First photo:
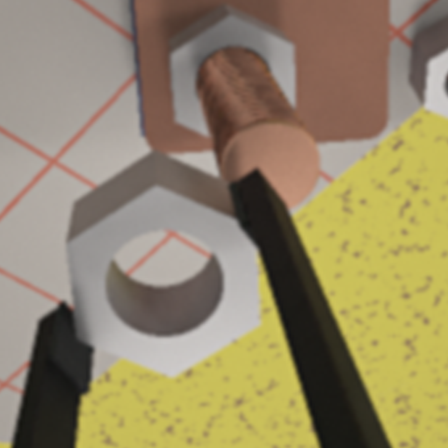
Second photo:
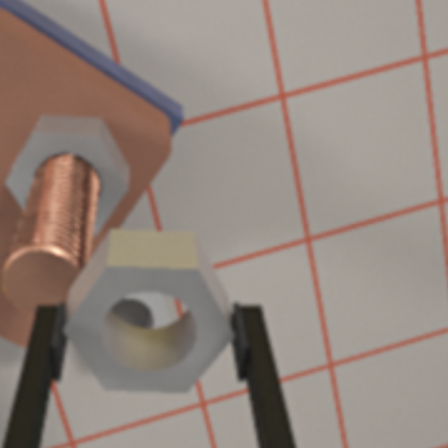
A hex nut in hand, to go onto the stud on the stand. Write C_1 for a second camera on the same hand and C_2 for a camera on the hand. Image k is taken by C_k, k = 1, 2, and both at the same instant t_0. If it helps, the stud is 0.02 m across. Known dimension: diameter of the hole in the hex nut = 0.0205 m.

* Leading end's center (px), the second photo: (149, 292)
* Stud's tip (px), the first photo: (271, 168)
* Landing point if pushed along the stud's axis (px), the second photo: (149, 289)
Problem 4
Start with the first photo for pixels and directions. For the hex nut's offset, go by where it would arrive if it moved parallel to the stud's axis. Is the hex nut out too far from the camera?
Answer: Yes
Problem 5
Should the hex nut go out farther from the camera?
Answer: No
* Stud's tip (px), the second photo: (42, 283)
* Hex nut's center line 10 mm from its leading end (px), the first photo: (163, 264)
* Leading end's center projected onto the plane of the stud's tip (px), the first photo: (161, 235)
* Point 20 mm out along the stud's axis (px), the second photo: (30, 332)
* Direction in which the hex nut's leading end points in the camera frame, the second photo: [0.00, -0.52, 0.85]
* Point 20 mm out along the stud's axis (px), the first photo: (291, 215)
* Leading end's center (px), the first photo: (161, 238)
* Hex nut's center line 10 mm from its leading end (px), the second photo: (149, 315)
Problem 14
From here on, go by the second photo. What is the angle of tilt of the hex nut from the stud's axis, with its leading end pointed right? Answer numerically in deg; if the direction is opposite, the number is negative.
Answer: 0
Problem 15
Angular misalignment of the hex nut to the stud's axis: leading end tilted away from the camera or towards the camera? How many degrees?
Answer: 0°
